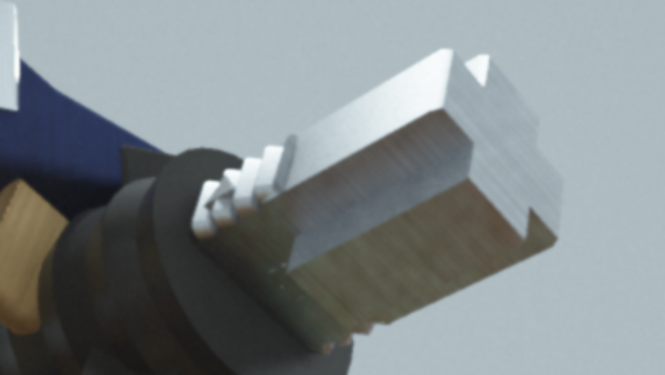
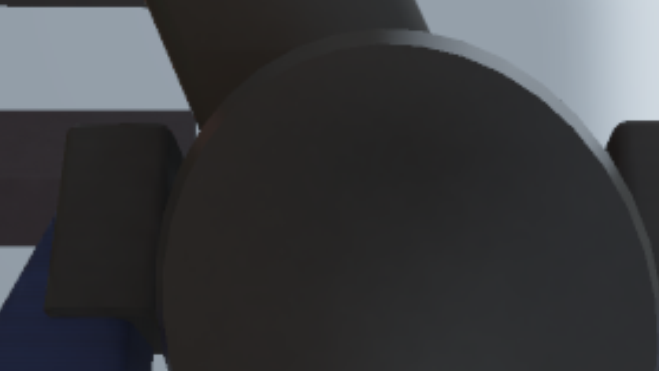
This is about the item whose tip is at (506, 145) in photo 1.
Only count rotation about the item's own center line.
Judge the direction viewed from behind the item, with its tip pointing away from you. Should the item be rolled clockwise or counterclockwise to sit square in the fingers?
Clockwise
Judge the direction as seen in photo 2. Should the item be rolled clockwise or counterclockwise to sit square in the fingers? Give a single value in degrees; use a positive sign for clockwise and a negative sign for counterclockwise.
24
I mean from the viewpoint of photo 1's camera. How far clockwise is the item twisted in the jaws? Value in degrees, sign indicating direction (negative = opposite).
24
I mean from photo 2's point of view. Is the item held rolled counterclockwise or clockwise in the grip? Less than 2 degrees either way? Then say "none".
Counterclockwise
